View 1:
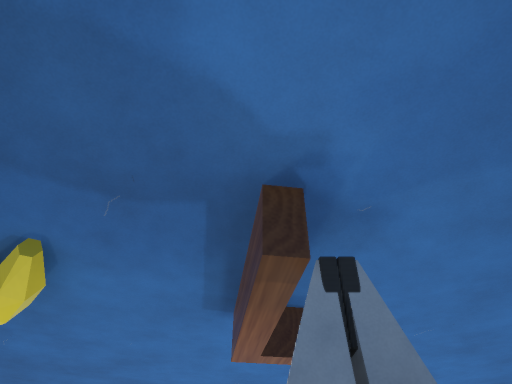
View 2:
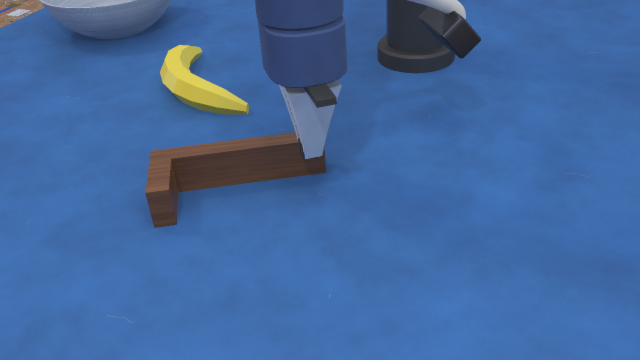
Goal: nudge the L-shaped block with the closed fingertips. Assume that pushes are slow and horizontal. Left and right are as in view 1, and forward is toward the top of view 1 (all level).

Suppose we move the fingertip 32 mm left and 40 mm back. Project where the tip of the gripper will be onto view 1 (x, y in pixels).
[254, 305]

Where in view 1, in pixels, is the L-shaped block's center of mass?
[268, 306]

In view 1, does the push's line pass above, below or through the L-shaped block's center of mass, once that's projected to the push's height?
Above it

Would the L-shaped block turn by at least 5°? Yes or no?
Yes

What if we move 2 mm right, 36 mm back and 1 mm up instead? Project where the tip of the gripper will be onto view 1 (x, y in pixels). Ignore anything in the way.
[323, 304]

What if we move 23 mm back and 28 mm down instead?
[317, 238]
